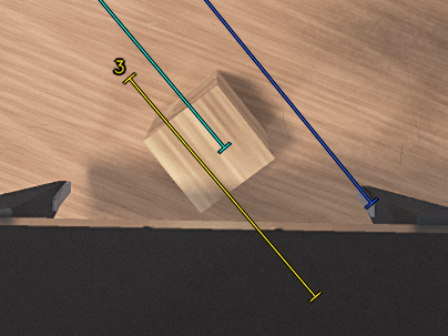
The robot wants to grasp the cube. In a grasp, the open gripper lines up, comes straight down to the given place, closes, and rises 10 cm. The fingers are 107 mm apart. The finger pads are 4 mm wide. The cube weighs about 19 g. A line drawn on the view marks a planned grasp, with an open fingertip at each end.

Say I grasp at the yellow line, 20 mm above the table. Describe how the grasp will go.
It's held firmly, and lifts cleanly.
